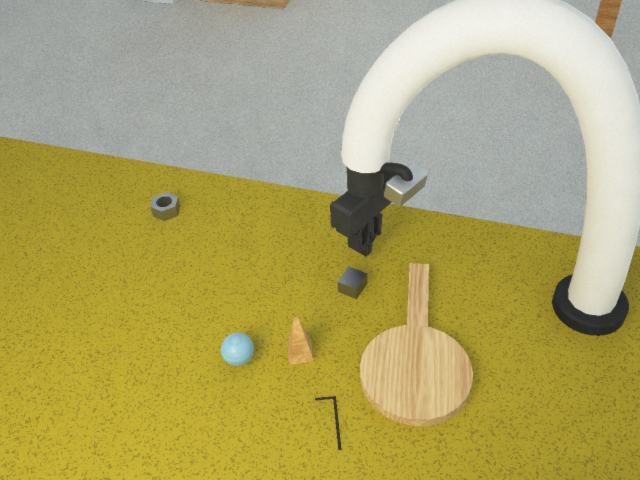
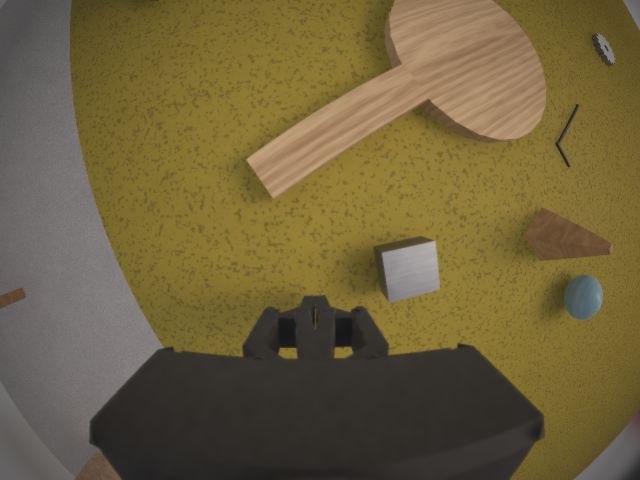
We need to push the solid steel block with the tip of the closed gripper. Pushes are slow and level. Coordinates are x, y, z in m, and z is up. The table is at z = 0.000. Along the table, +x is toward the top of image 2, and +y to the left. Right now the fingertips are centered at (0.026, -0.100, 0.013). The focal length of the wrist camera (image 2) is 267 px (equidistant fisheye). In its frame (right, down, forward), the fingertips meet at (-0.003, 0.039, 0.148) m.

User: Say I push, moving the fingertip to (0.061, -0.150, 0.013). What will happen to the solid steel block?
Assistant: It slides, and turns clockwise by about 30° (seen from above).

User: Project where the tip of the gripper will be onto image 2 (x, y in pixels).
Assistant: (403, 247)

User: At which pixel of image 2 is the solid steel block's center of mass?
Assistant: (406, 267)
